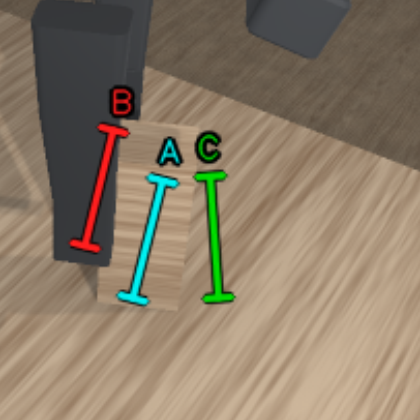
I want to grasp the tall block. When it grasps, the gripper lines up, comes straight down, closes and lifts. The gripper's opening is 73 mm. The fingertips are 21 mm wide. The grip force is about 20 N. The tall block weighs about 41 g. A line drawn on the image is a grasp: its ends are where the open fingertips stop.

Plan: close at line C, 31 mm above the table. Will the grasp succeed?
No.
